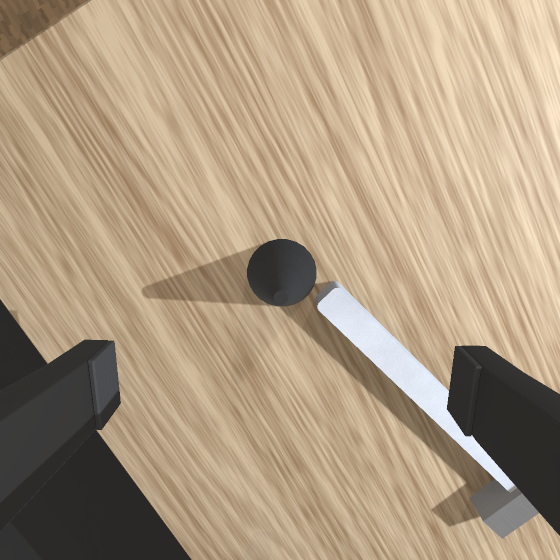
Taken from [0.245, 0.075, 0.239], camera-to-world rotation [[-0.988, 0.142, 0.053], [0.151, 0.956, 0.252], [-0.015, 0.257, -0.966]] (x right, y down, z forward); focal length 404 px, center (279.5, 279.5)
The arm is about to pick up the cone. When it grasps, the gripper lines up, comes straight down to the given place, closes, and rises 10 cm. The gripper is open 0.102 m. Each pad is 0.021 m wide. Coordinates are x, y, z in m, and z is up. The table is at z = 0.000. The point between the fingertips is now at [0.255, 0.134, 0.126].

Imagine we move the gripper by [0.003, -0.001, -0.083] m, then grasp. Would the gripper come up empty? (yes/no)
no

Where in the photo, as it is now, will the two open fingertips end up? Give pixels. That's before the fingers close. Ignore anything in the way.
[178, 292] and [380, 295]

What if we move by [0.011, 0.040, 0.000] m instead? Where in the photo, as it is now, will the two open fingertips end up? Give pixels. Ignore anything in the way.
[116, 483] and [422, 489]

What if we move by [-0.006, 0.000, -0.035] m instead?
[168, 327] and [429, 331]

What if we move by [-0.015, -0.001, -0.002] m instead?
[167, 359] and [496, 364]
